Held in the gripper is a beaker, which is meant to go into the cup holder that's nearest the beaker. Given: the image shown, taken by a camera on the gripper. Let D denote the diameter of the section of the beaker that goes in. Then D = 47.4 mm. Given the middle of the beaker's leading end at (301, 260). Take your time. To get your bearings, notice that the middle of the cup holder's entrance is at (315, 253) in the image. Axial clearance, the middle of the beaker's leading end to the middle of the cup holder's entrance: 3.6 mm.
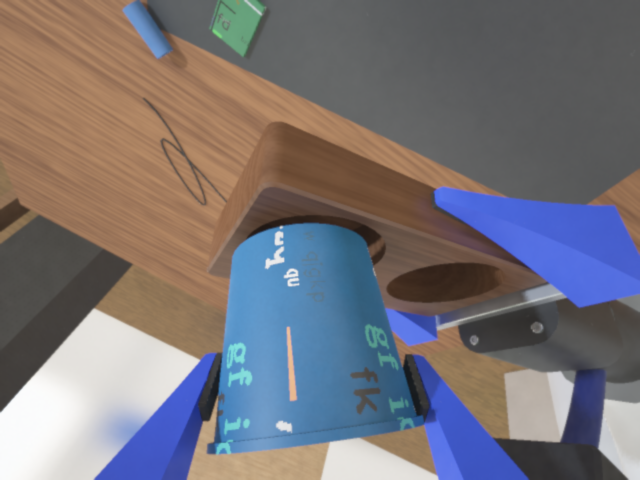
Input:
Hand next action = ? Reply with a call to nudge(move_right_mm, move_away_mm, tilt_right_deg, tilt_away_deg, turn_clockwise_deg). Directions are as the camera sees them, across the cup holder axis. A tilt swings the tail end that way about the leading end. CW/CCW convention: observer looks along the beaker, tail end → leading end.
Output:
nudge(4.9, 1.4, -7, 1, 0)

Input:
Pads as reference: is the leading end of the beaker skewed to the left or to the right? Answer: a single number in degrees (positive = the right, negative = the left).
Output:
-6.8
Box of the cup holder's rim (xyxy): [244, 215, 385, 279]
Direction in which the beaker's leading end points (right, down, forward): [-0.11, -0.86, 0.49]
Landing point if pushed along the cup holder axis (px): (301, 251)
